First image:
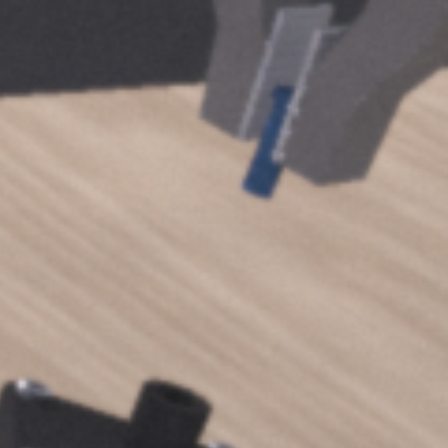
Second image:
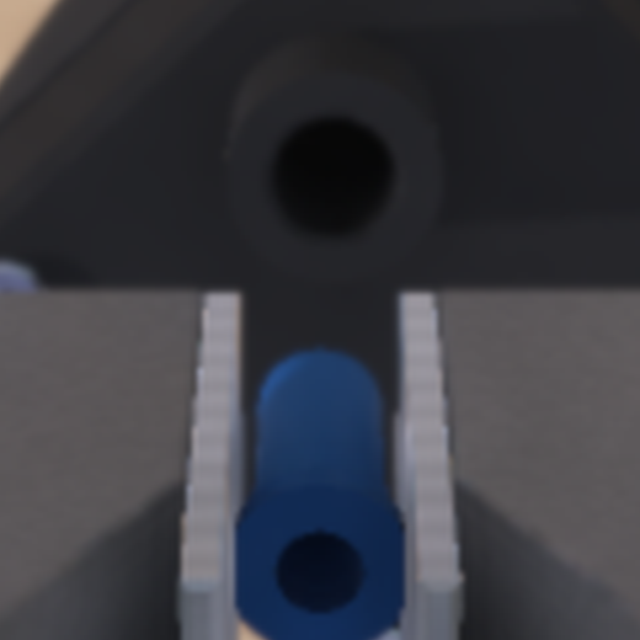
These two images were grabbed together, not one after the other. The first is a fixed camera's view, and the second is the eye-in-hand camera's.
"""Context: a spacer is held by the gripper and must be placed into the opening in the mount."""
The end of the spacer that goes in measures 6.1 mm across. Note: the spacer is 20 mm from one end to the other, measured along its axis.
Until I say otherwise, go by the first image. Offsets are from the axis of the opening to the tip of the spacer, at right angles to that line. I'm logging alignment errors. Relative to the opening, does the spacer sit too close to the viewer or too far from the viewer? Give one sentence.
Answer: It sits too far from the viewer.
